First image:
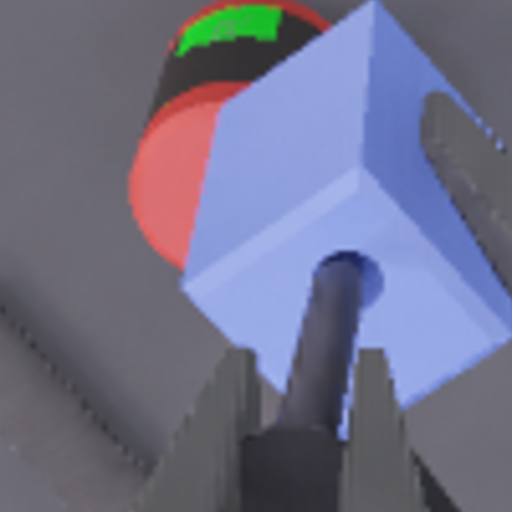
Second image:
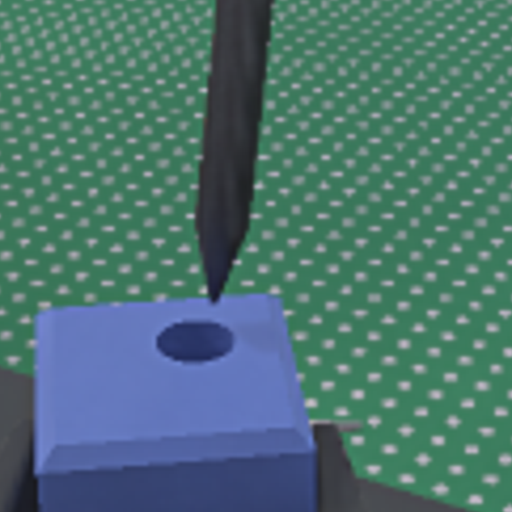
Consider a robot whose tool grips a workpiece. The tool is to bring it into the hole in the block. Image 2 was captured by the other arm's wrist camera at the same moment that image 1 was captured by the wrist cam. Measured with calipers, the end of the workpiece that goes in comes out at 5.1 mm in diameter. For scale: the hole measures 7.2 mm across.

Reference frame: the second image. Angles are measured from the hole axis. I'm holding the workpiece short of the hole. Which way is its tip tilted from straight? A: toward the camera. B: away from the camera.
A
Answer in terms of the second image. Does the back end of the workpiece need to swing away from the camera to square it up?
No
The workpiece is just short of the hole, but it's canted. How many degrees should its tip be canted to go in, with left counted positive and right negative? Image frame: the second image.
-7°
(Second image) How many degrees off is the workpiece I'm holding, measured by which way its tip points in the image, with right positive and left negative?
-7°
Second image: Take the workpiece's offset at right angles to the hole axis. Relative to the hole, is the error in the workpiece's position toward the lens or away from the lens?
Away from the lens
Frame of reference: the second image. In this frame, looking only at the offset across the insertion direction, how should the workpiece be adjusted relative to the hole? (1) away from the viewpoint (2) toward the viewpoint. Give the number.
2
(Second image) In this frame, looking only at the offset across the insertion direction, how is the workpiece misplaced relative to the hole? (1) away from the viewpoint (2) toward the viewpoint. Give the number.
1
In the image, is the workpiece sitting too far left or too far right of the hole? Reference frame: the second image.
Right
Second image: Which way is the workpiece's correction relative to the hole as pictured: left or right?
Left
